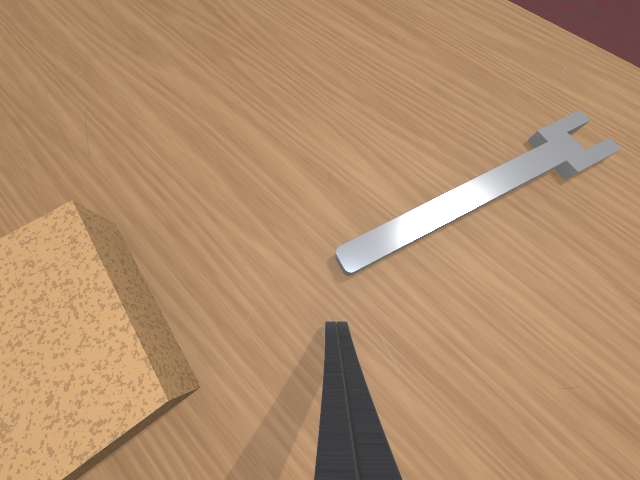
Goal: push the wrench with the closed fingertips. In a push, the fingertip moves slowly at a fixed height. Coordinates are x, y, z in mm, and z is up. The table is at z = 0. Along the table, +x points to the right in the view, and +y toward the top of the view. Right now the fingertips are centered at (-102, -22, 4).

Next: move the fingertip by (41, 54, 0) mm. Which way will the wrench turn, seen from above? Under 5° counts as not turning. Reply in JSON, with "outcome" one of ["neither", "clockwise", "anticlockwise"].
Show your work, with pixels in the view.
The push goes from (336, 327) to (410, 221).
In the view, it goes mostly up.
The center of mass is at (489, 187).
The push's line passes left of the center of mass.
Pushing up, left of the center of mass, turns it clockwise.
Answer: {"outcome": "clockwise"}

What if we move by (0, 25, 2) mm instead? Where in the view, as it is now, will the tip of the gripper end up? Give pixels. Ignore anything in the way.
(335, 274)

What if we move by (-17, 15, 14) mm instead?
(297, 290)
